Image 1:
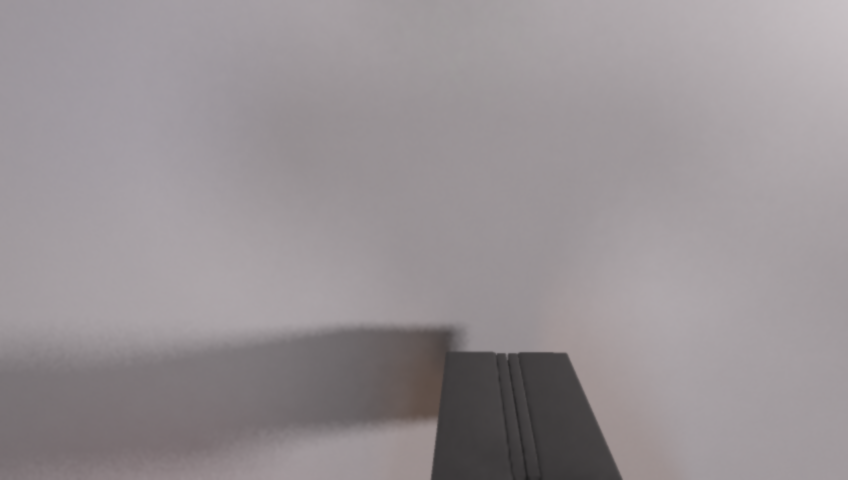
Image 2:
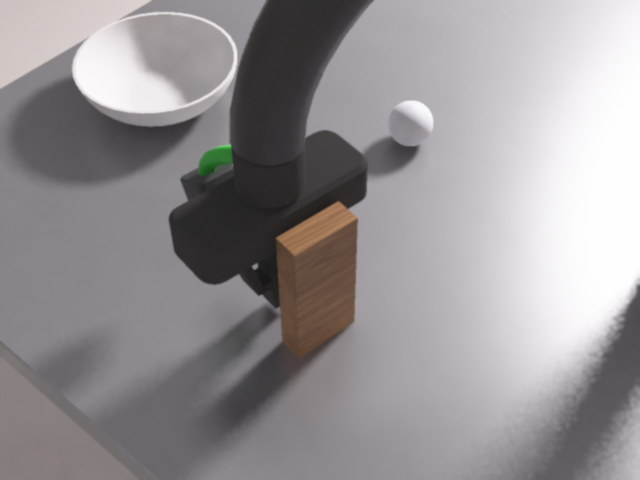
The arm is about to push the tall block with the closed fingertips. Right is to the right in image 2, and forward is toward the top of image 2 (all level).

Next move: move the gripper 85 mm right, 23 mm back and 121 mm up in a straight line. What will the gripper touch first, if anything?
The tall block
